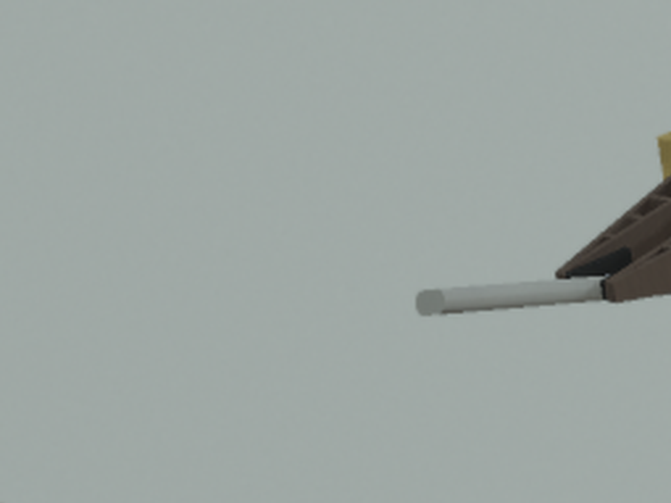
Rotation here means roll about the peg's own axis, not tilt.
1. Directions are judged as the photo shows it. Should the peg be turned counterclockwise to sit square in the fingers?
no

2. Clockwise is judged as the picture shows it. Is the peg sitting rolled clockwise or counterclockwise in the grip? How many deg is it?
counterclockwise, 12°
